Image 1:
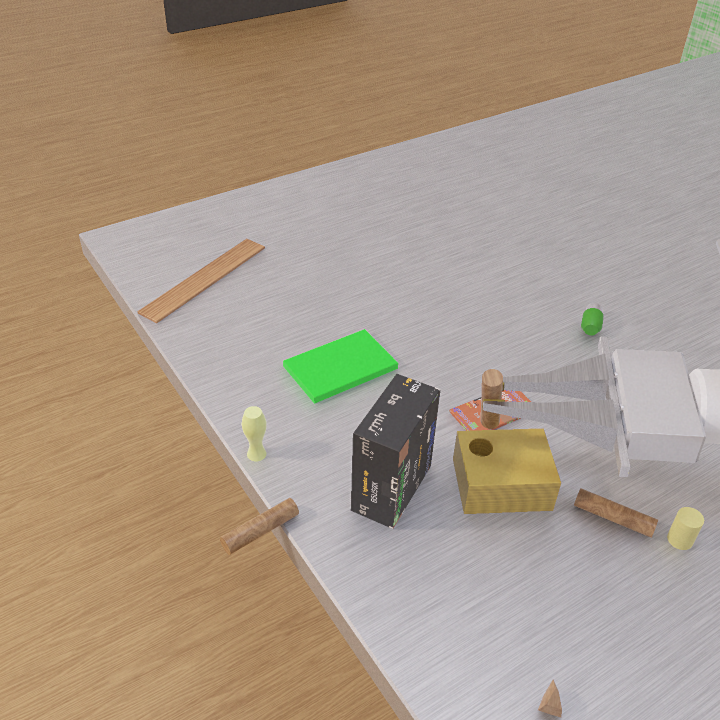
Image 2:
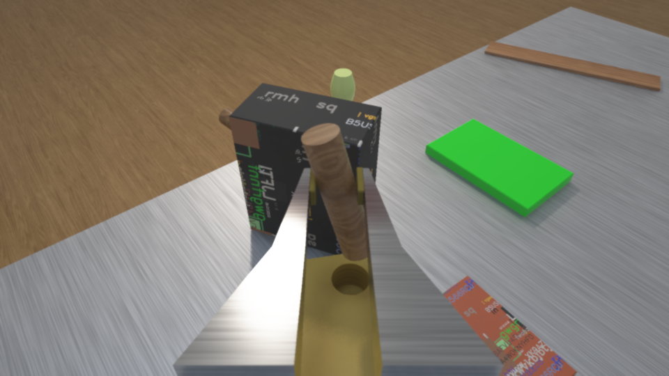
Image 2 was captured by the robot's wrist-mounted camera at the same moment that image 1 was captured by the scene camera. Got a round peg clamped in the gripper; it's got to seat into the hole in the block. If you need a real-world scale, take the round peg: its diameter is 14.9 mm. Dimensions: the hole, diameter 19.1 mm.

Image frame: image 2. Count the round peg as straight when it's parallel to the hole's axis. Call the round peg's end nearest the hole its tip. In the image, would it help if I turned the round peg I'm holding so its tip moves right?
No
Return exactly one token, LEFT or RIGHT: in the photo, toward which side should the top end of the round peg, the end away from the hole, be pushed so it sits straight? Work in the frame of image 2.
RIGHT
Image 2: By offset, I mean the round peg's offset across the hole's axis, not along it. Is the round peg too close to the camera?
Yes.
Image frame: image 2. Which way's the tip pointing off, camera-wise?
Toward the camera.
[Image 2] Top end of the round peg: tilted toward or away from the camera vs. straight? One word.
away
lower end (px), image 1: (490, 420)
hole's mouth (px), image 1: (480, 446)
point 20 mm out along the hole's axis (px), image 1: (484, 429)
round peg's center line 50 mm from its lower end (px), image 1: (492, 386)
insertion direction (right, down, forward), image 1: [-0.02, 0.74, 0.67]
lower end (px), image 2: (358, 248)
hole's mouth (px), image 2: (350, 278)
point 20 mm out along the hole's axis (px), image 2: (351, 252)
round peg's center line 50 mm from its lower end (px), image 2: (328, 158)
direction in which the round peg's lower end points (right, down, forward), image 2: [0.26, 0.77, 0.58]
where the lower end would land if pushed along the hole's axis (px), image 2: (356, 284)
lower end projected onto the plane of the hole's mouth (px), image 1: (485, 444)
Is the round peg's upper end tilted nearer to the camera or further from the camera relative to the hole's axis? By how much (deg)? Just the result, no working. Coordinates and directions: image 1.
nearer, 16°
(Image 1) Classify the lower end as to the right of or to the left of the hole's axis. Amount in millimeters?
right, 3.3 mm
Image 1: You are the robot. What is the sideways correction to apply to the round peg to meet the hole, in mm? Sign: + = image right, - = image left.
-3.3 mm
